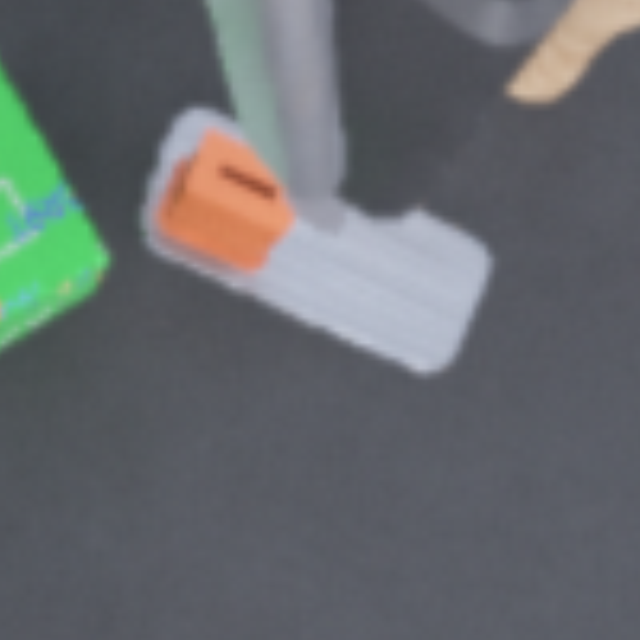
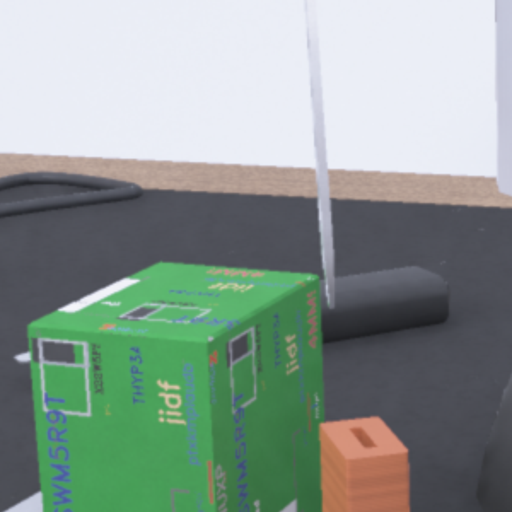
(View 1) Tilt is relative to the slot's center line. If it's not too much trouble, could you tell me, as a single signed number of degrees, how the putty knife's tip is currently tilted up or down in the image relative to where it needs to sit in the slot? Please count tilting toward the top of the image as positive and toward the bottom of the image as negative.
-2°

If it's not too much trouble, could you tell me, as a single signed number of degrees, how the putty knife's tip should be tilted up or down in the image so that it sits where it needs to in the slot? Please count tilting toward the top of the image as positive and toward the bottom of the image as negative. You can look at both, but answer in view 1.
+2°

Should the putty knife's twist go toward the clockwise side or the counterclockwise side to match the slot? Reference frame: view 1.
counterclockwise

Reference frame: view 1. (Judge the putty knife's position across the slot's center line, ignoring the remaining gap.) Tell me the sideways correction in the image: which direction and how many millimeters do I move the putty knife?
Left, 5.6 mm

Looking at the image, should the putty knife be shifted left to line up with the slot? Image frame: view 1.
Yes

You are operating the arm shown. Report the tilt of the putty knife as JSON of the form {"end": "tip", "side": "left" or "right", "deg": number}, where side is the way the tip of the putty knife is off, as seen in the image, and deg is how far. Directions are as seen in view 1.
{"end": "tip", "side": "right", "deg": 7}

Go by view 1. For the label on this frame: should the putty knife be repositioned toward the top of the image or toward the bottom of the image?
Top

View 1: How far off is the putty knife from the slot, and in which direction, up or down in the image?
9.8 mm down

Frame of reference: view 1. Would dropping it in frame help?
No

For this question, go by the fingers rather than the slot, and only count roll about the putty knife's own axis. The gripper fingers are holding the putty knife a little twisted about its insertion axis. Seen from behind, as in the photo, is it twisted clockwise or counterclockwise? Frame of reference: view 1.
Counterclockwise

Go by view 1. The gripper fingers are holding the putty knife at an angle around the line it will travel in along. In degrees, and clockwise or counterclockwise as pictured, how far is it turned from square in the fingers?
17 degrees, counterclockwise

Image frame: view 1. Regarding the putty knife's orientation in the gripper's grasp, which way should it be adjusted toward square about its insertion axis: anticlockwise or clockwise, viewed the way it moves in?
Clockwise
